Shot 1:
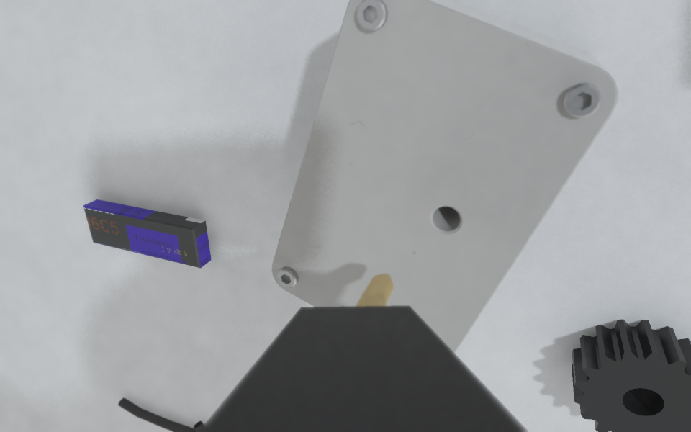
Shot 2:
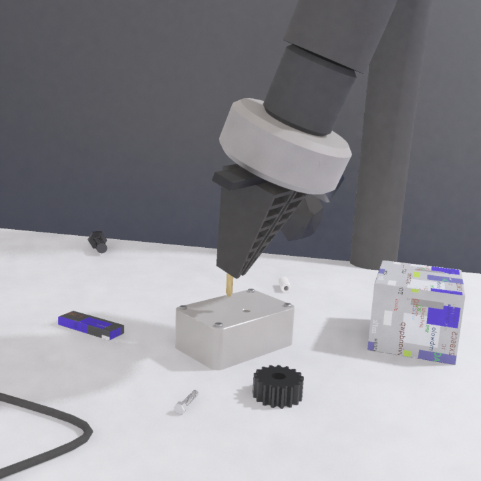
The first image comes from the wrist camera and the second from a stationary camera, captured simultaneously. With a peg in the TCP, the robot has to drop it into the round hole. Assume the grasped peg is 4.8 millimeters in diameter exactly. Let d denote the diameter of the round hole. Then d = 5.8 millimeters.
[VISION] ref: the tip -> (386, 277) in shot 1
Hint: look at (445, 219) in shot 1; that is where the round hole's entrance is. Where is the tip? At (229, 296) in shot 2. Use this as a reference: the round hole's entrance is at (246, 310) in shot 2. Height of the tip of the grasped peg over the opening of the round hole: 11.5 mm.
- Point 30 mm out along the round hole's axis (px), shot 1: (409, 298)
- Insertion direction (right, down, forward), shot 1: [0.37, -0.40, 0.84]
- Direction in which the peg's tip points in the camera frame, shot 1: [0.36, -0.40, 0.84]
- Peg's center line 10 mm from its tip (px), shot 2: (229, 282)
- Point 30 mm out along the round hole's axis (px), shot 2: (248, 270)
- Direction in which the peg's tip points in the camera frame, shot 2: [-0.05, 0.97, 0.24]
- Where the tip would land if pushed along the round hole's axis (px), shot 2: (228, 311)
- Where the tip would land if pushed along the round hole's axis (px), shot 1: (401, 251)
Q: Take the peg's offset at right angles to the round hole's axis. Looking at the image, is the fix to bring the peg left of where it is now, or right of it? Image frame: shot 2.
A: The fix is to bring it right.
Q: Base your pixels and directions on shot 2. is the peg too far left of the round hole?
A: yes
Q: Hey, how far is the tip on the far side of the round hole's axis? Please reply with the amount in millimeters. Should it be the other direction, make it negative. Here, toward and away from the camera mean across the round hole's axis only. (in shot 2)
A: -4
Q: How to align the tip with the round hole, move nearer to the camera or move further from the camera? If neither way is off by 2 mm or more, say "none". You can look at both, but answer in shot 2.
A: Further
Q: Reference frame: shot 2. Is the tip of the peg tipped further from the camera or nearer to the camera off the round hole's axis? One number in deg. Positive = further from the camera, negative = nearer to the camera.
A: 0
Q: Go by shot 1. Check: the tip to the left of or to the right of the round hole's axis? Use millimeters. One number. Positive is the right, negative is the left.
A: -5
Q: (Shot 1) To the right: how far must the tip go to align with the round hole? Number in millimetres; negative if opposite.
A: 5
